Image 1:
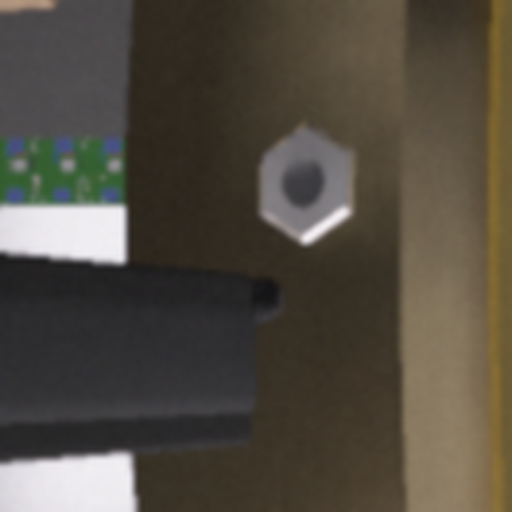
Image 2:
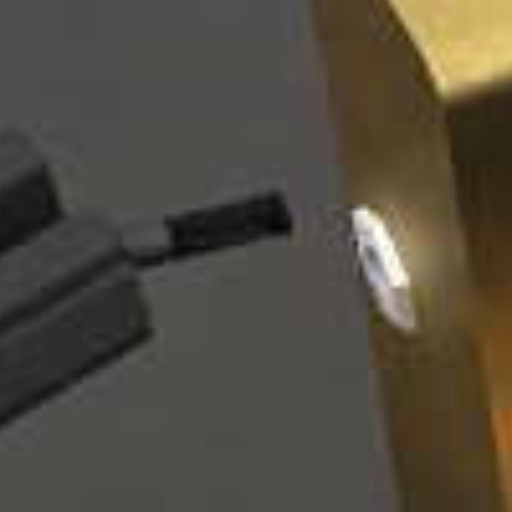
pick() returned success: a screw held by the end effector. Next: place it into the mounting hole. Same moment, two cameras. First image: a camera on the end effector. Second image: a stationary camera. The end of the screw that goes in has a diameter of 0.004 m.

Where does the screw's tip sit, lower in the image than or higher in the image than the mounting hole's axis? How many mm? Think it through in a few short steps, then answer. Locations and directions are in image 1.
Leading end at [265, 297], mounting hole at [302, 182]
Gap along the axis ≈ 6.7 mm
Pushed straight in, it lands at [302, 295]
Its miss has a component of 113.4 px down in the image
Scale that way ≈ 10.61 px/mm
Offset = 113.4 / 10.61 = 10.7 mm
Answer: Lower, 10.7 mm
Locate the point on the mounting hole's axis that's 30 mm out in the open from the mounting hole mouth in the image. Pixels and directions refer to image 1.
[100, 156]
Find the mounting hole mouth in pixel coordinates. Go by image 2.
[376, 272]
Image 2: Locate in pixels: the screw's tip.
[286, 211]
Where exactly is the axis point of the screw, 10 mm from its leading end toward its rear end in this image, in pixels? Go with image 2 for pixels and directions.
[168, 239]
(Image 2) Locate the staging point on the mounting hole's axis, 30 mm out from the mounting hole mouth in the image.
[37, 394]
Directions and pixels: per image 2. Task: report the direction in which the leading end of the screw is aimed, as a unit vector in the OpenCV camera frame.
[0.88, -0.25, 0.40]
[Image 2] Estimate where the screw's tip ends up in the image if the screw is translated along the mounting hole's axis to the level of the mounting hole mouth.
[361, 185]
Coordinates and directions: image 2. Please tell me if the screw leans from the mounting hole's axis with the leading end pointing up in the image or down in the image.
Down
